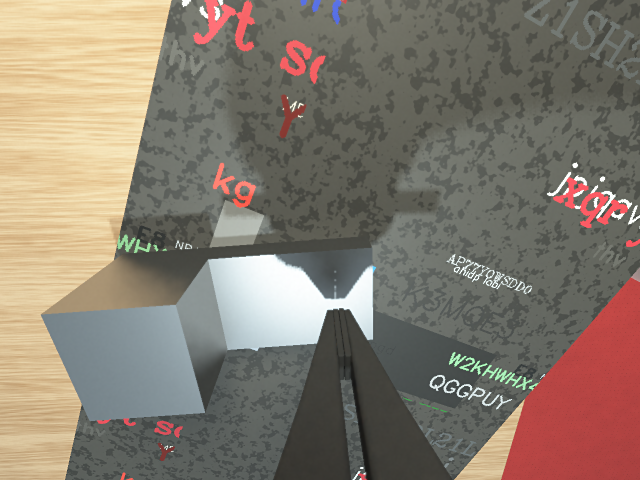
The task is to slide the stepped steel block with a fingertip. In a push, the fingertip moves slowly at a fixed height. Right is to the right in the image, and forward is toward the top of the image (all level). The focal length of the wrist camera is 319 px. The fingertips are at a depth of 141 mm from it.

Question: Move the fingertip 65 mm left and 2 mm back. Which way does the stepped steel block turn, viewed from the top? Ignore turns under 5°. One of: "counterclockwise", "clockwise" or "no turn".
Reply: no turn

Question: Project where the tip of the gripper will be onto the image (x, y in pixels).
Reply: [191, 325]

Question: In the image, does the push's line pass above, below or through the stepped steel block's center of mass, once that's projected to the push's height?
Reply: Through it

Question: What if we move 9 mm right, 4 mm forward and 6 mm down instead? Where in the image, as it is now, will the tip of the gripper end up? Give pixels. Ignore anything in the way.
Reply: [357, 303]

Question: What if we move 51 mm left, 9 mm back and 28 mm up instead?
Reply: [204, 387]

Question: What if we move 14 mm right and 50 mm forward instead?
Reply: [376, 209]

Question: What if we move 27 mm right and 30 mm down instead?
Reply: [383, 284]

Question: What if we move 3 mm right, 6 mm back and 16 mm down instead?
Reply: [341, 310]
